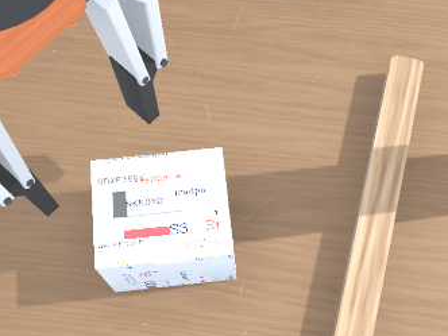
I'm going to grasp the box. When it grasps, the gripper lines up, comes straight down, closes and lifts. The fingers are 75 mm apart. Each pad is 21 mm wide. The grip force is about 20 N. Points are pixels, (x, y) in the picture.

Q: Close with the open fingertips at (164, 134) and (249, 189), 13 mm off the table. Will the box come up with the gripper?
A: No
